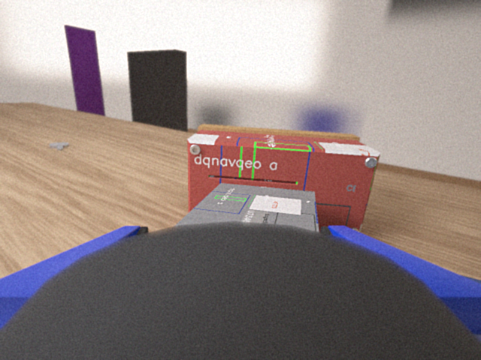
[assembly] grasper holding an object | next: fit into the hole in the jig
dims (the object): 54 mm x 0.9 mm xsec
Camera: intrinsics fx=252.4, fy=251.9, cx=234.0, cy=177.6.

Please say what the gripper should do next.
Tilt the object's rear end 9.8 degrees right and 3.8 degrees to the far side, pivoting on its tip. Twist it 3.0 degrees clockwise, as seen from its rear end. Shift the object 7.8 mm left and 0.7 mm to the near side. Then push it straight in.
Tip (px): (265, 187)
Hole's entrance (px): (252, 179)
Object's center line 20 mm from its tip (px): (259, 199)
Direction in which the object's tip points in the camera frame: [0.26, -0.27, 0.93]
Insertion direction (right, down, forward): [0.09, -0.33, 0.94]
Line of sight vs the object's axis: 19.6 degrees
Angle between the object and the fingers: 15.8 degrees
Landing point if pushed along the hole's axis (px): (265, 180)
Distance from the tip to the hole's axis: 7.9 mm
